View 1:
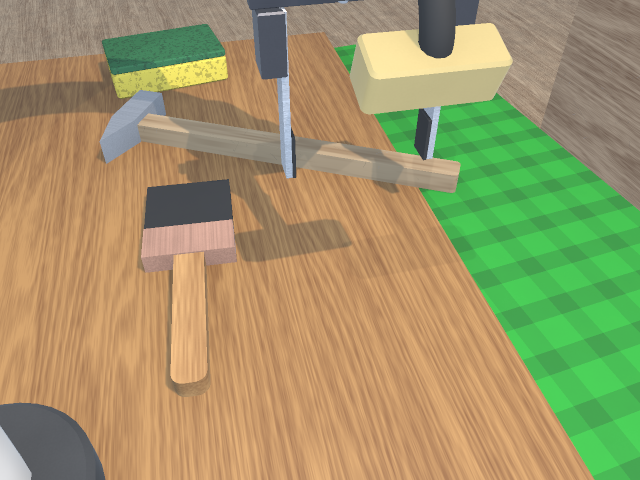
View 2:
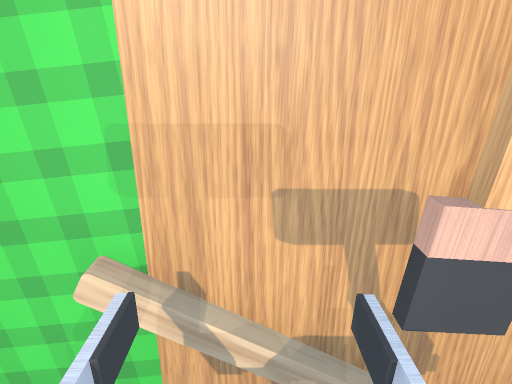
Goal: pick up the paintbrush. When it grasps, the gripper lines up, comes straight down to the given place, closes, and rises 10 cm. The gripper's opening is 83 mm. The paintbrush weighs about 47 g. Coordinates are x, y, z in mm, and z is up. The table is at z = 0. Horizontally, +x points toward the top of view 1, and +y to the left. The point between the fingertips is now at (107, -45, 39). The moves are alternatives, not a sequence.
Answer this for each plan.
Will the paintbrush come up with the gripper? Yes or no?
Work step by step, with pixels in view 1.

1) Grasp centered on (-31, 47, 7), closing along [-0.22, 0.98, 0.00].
Open fingertips: (99, 387) and (266, 357)
Their height above the table: 7 mm
Way in: clear.
The fingers overlap it by 5 mm from their tips.
Width at the pads: 18 mm
Once gripped, the pads press on it head-on.
Weight: about 47 g
Center of mass: (190, 251), 89 mm horizontally from the middle of where it's gripped
The pads can hold that.
Answer: Yes

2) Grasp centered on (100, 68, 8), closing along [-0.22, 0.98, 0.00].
Open fingertips: (124, 214) and (249, 197)
Their height above the table: 8 mm
Way in: clear.
The fingers overlap it by 4 mm from their tips.
Width at the pads: 55 mm
Once gripped, the pads press on it head-on.
Weight: about 47 g
Center of mass: (190, 251), 44 mm horizontally from the middle of where it's gripped
The pads can hold that.
Answer: Yes
